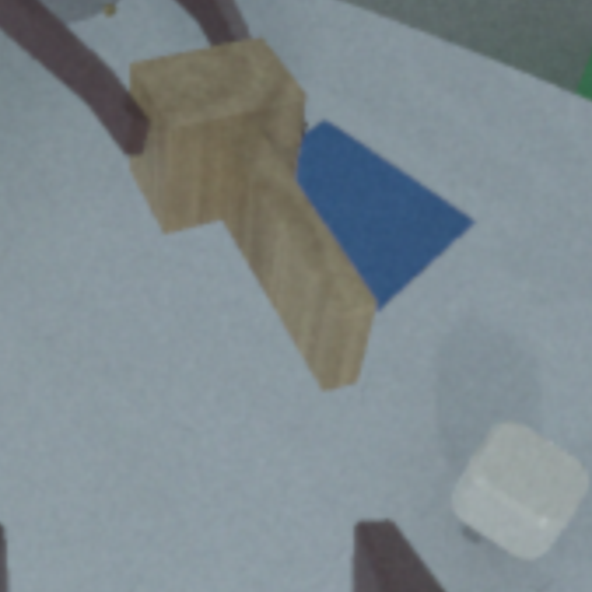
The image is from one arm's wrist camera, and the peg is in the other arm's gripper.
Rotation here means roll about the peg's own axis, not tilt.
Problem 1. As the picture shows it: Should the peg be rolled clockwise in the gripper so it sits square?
yes
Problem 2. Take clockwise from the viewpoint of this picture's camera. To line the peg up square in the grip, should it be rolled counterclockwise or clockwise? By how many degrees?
clockwise, 14°
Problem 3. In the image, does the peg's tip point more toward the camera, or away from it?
toward
